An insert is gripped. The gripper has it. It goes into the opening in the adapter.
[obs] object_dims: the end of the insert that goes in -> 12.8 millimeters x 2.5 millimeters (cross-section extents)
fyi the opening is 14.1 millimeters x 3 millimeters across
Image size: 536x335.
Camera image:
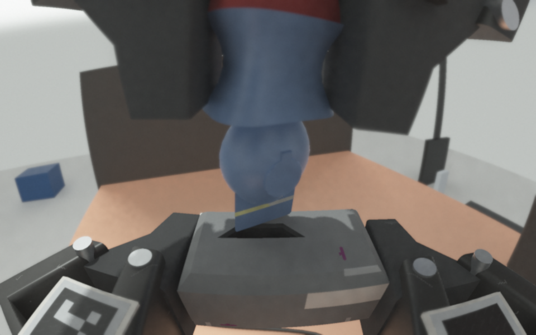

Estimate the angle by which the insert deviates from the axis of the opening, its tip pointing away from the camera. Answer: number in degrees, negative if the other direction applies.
2

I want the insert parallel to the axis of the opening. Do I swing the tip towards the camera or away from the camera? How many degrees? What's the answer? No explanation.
Towards, 2°

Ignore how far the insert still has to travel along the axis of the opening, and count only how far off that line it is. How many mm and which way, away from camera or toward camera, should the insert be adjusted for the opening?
2.4 mm toward the camera.

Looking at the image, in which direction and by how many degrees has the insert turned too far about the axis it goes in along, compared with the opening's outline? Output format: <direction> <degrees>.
counterclockwise 30

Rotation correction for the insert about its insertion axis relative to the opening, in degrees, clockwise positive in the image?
+30

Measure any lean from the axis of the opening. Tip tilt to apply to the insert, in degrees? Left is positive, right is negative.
-4°

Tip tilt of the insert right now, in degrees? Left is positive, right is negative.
+4°

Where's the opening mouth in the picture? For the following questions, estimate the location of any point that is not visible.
(261, 230)

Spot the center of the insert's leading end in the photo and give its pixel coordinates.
(261, 218)

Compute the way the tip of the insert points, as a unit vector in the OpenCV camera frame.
[-0.08, 0.87, 0.48]

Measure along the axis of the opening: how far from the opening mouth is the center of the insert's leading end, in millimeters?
1.1 mm

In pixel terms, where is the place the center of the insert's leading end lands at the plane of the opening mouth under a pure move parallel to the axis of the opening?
(261, 222)
